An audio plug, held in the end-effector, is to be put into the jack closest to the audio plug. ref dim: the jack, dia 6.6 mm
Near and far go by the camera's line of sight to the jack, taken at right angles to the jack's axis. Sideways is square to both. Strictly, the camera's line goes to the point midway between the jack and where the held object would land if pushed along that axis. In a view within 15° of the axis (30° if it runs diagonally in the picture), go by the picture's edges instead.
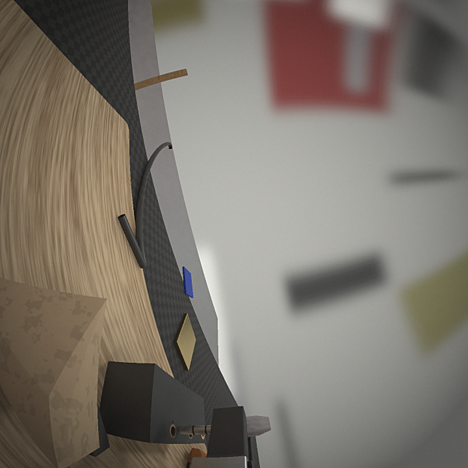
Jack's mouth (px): (173, 431)
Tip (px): (179, 429)
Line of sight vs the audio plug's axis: 69°
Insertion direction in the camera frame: [-0.98, 0.18, 0.00]
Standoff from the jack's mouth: 1.4 mm
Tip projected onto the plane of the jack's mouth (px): (177, 429)
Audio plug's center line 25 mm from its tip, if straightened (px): (220, 429)
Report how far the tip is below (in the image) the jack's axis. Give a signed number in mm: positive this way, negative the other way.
-1.3
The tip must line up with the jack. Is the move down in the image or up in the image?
Down
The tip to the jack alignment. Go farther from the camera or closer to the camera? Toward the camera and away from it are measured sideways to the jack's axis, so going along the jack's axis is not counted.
Closer
